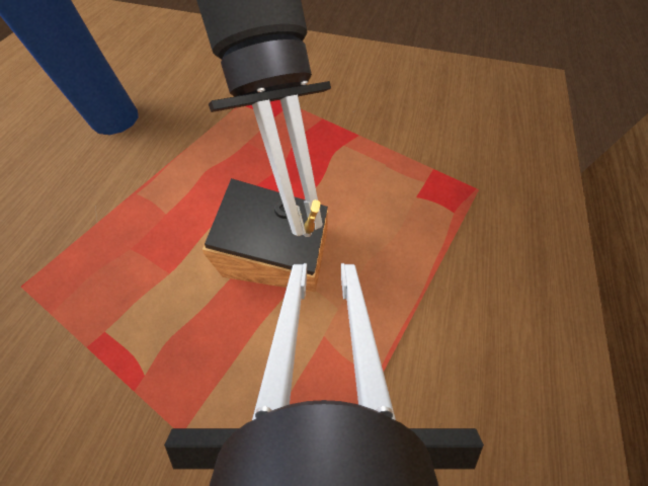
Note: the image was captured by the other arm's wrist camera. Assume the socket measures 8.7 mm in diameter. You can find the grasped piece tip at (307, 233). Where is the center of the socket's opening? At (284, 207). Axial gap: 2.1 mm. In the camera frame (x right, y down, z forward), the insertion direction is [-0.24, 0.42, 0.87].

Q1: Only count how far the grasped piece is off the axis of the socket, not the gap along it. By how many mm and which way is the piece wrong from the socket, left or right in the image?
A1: 28 mm right
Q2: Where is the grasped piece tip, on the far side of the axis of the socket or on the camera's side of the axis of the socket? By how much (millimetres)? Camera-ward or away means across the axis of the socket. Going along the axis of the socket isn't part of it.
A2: 20 mm to the camera's side
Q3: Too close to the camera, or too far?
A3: Too close.
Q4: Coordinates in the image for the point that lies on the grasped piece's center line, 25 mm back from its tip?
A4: (310, 221)
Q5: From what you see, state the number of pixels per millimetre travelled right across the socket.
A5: 1.1
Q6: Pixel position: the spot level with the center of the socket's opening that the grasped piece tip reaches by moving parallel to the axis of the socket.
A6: (306, 234)
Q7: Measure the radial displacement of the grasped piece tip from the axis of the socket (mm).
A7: 34
